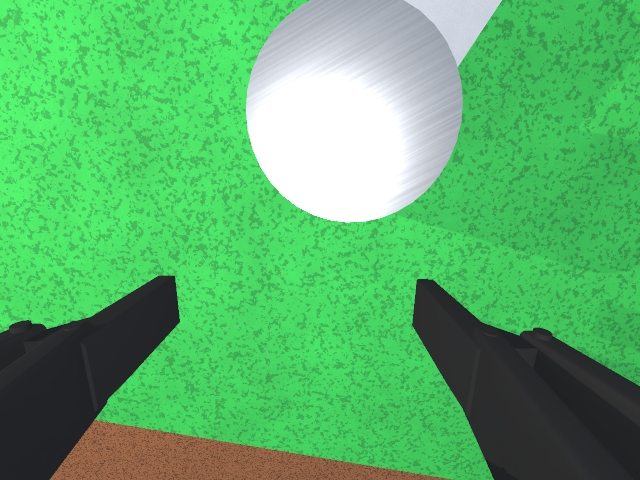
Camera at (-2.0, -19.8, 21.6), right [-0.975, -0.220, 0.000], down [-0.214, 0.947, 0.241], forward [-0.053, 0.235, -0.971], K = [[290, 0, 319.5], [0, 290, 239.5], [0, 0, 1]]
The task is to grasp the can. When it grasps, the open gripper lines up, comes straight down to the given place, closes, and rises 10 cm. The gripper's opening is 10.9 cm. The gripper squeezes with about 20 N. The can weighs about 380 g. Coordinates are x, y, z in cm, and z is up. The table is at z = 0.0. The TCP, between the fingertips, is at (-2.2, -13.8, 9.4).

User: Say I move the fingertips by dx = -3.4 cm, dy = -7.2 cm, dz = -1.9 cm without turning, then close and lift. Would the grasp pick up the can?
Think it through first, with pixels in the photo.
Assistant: Open fingertips: (284, 159) and (515, 163)
Their height above the table: 7.5 cm
Way in: a finger hits the can at (272, 122).
Answer: No.
